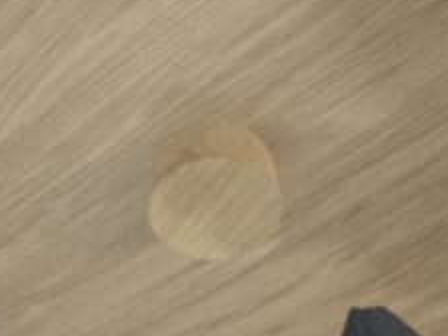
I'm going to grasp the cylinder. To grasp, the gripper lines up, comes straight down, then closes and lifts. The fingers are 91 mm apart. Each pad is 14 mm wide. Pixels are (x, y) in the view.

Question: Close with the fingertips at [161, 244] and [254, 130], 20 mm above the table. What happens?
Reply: It's held firmly, and lifts cleanly.
